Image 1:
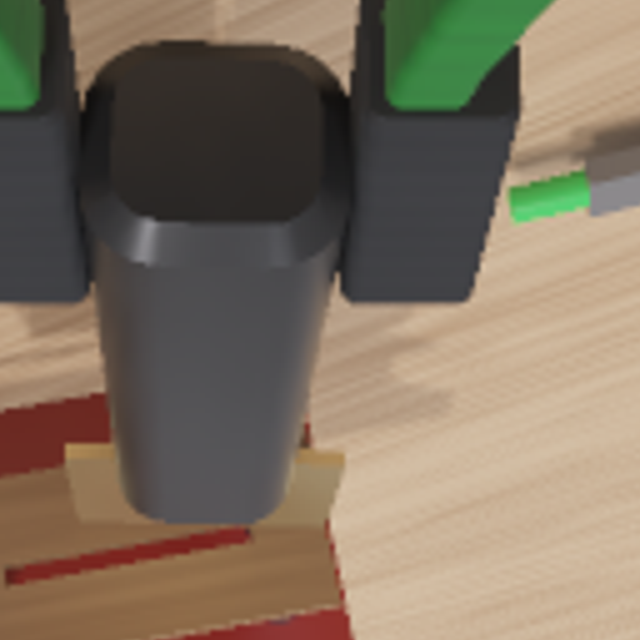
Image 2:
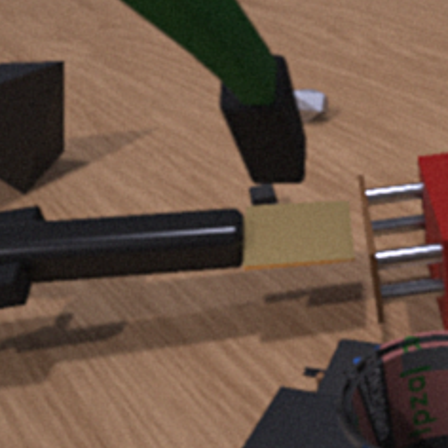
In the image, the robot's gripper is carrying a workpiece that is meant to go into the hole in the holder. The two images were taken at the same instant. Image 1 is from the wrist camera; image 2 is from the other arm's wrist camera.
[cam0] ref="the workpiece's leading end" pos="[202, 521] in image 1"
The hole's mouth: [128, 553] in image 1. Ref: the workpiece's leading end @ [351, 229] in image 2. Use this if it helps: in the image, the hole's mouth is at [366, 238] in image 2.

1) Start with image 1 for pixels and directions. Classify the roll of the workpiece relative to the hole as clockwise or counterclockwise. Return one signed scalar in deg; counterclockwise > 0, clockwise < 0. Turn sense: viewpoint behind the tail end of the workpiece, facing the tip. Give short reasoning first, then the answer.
Across its tip, its midline runs from [81, 518] to [323, 524]
Matched to the hole, that would run from [83, 543] to [321, 499]
So it's rolled about 12° clockwise
=> -12

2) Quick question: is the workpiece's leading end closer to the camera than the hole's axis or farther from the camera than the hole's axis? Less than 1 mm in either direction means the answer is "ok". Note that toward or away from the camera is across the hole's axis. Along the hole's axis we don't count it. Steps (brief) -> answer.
Image 1: tip at [202, 521], hole at [128, 553]
Image 2: tip at [351, 229], hole at [366, 238]
Let g be the gap along the axis, d the offset away from image 1's camera, and s the offset to the right in image 1
s ≈ 8.4 mm
In image 1 it looks 2.3 mm out along the axis: 0.26 g + 0.96 d - 0.07 s = 2.3
In image 2 it looks 3.9 mm out along the axis: 1.0 g + 0.01 s = 3.9
Solving: g = 3.8 mm, d = 2.0 mm
=> farther

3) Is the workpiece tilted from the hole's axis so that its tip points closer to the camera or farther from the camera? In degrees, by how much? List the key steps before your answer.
Tip at [202, 521]
50 mm back along its center line: [207, 401]
If it were straight, that would be at [200, 365]
The difference has a component of 35.8 px closer to the camera
At about 10.95 px/mm, that's 35.8 / 10.95 = 3.3 mm
Its tail end leans asin(3.3 / 50) = 4° that way, so its tip points farther from the camera
=> farther, 4 degrees

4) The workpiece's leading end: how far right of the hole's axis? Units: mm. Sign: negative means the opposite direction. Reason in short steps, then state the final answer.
Tip at [202, 521], hole at [128, 553]
Gap along the axis ≈ 3.8 mm
Pushed straight in, it lands at [202, 530]
Its miss has a component of 75.6 px right
Scale that way ≈ 8.99 px/mm
Offset = 75.6 / 8.99 = 8.4 mm
=> +8.4
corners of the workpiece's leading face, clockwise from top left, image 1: [81, 515], [323, 521], [323, 527], [81, 521]
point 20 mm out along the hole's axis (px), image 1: [121, 503]
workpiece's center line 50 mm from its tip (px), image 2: [176, 242]
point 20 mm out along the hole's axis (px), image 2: [295, 247]
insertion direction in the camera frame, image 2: [0.99, -0.13, 0.06]
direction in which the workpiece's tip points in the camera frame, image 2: [0.99, -0.07, 0.09]
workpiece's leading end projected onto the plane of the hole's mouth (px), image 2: [364, 227]

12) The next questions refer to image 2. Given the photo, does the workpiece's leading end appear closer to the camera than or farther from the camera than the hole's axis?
farther

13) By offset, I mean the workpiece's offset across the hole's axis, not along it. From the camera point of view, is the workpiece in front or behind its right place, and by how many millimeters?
Behind, 8.1 mm
